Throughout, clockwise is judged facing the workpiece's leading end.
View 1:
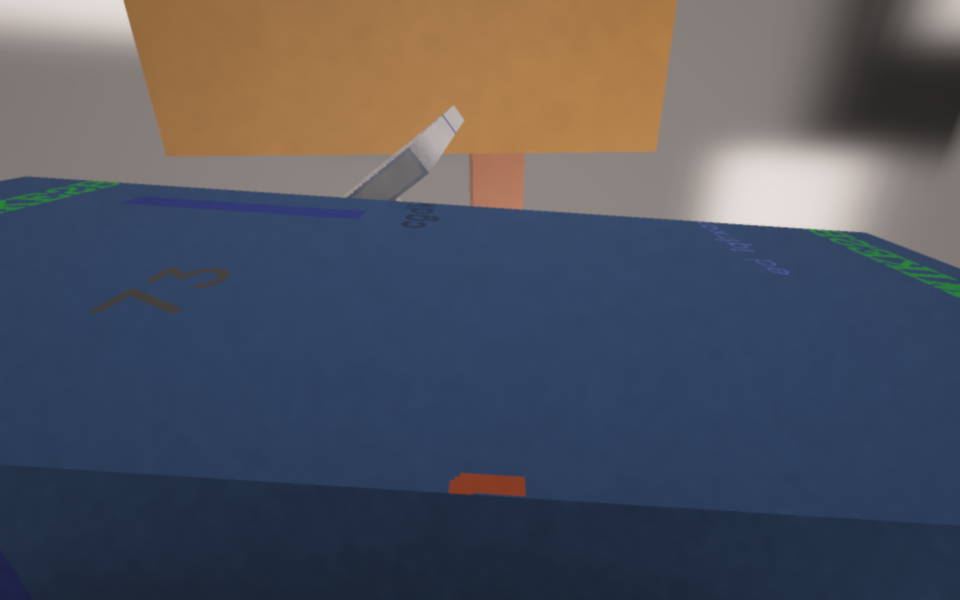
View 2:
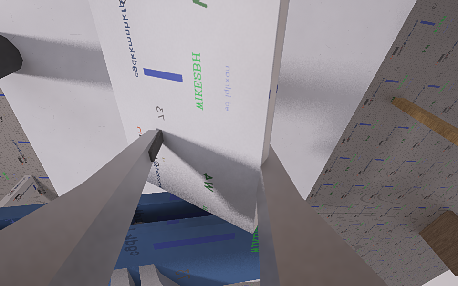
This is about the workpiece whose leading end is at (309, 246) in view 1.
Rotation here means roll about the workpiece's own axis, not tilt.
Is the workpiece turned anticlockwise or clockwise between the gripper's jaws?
Anticlockwise
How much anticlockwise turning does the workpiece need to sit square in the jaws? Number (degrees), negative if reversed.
-28
